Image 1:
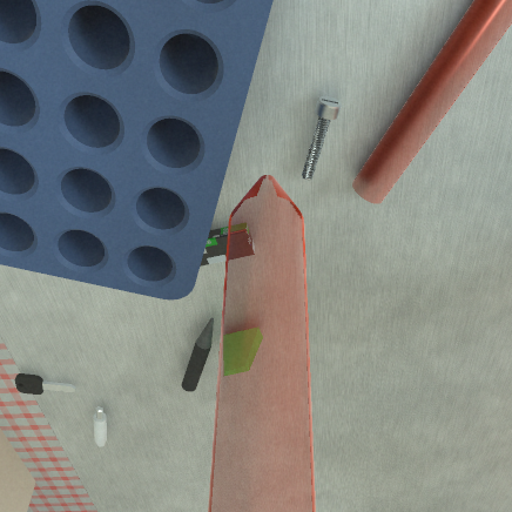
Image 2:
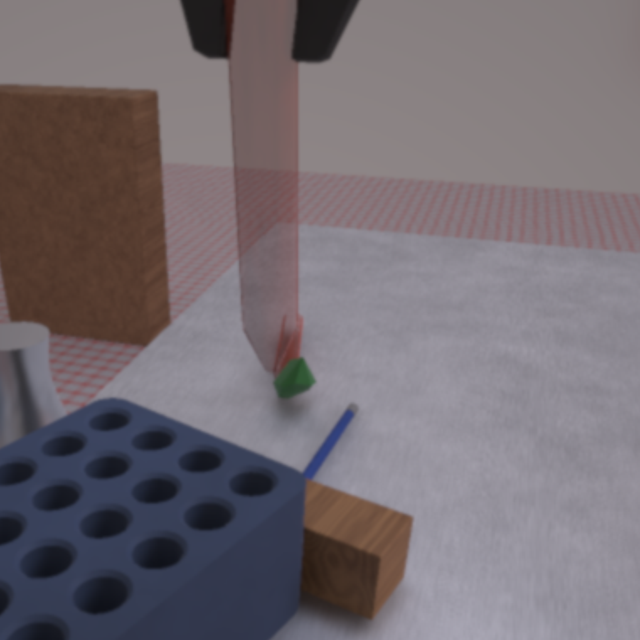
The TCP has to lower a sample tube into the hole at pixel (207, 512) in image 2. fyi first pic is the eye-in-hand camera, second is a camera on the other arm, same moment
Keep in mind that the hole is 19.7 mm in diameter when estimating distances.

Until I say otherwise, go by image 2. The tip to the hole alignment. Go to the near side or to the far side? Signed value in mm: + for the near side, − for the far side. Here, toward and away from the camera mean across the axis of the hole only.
-11
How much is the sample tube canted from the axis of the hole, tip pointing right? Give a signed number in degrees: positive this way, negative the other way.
2.9
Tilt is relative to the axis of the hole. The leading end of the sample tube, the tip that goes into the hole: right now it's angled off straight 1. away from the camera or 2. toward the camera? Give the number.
1
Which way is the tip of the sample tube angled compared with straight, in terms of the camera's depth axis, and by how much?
Away from the camera, 5.6°
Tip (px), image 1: (267, 182)
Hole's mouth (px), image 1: (188, 67)
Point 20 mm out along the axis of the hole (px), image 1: (182, 94)
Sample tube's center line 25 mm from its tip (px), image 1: (266, 251)
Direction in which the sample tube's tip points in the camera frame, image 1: [0.02, -0.81, 0.59]
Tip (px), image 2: (271, 369)
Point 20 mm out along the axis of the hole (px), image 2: (205, 471)
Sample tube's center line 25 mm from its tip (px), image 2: (269, 301)
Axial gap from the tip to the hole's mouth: 69 mm
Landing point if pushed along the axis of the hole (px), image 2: (267, 528)
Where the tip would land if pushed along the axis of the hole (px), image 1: (267, 69)
